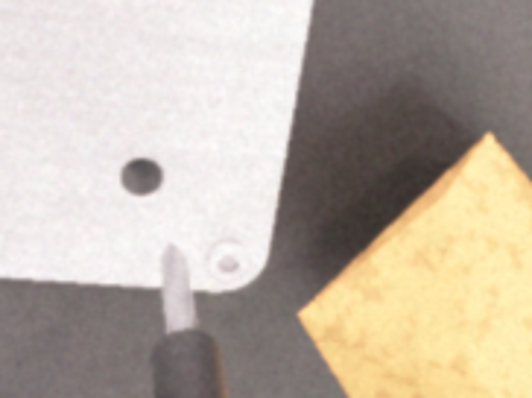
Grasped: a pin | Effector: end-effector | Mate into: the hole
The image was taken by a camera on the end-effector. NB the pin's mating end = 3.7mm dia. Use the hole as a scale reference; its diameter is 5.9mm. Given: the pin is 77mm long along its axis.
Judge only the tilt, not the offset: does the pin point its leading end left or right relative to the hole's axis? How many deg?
0 degrees
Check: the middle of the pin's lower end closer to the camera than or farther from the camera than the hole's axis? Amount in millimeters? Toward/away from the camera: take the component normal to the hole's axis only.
Farther, 7 mm
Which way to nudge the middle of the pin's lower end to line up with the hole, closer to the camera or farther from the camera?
Closer
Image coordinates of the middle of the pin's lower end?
(170, 240)
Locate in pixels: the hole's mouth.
(141, 179)
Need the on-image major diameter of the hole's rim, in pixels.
44 px
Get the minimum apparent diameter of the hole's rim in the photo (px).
39 px
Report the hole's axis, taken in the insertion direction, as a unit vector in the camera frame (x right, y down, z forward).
[-0.05, -0.54, 0.84]
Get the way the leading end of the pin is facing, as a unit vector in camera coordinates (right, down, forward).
[-0.06, -0.52, 0.85]
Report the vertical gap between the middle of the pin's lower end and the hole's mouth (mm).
6 mm
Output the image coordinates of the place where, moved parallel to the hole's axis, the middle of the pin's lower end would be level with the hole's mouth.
(168, 219)
